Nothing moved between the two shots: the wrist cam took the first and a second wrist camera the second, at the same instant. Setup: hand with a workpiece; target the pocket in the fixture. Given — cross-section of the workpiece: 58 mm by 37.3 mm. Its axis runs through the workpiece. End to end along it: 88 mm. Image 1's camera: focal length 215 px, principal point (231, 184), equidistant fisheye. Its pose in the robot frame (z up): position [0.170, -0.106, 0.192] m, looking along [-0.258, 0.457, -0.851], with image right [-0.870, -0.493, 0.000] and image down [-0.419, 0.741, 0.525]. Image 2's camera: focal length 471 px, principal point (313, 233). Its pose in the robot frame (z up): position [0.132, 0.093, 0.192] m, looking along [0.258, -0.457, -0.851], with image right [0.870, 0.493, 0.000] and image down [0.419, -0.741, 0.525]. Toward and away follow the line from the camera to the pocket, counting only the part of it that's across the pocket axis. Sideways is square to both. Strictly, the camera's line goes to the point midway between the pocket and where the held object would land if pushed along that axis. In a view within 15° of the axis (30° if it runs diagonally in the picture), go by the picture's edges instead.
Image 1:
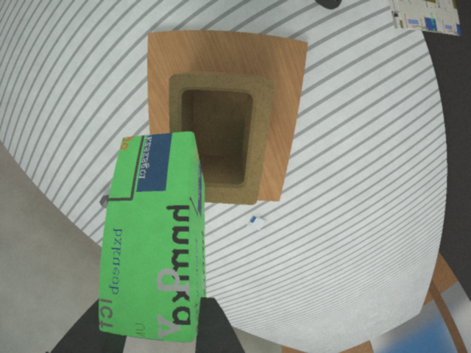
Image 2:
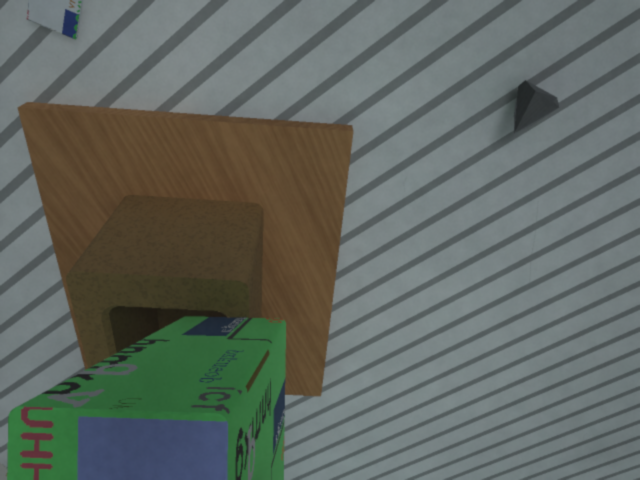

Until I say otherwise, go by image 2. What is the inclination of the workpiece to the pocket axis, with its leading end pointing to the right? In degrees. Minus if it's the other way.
11

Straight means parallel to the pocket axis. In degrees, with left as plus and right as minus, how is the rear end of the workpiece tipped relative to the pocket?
+11°

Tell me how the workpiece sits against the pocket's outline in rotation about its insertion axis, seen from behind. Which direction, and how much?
Counterclockwise, 4 degrees

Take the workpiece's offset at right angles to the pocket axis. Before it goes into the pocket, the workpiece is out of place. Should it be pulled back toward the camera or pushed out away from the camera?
Pushed out

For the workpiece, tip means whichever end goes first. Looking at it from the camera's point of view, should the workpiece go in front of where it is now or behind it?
behind

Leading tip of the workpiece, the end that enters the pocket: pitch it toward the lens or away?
Toward the lens
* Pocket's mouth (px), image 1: (214, 141)
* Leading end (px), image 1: (169, 165)
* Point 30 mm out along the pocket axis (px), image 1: (210, 162)
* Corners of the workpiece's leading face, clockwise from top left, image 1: (121, 137), (193, 130), (205, 185), (154, 187)
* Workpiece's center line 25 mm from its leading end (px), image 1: (165, 204)
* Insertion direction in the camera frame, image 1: [0.00, -0.52, 0.85]
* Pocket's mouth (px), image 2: (174, 374)
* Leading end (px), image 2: (232, 399)
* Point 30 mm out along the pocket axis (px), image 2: (151, 444)
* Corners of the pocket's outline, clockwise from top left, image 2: (104, 308), (228, 315), (231, 429), (128, 424)
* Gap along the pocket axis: 18 mm
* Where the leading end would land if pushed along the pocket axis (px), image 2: (239, 361)
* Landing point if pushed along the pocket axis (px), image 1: (175, 152)

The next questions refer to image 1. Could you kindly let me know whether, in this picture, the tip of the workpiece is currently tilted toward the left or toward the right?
The tip is tilted toward the left.
